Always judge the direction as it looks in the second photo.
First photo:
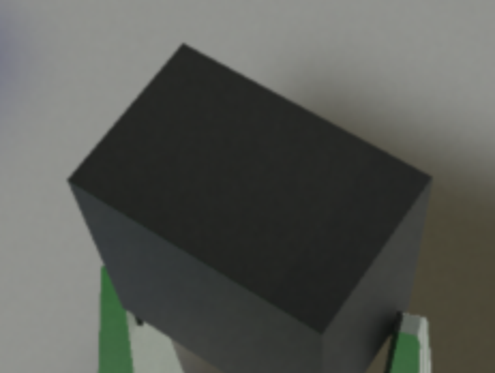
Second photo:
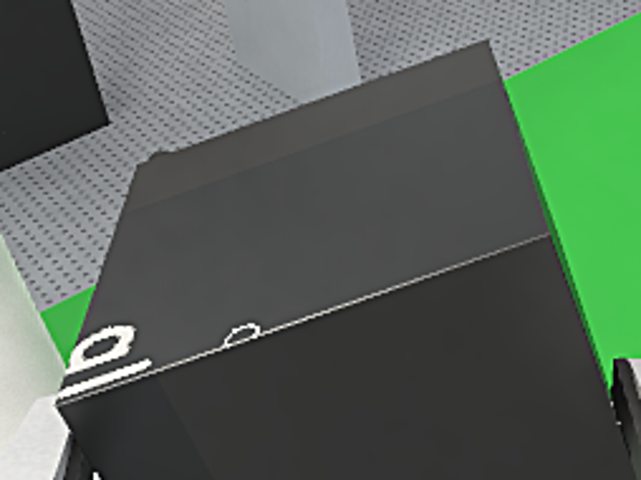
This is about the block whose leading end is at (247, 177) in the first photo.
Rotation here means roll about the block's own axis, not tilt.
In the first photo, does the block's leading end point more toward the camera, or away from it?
toward
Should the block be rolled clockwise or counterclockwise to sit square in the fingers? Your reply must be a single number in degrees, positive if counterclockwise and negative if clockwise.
-19
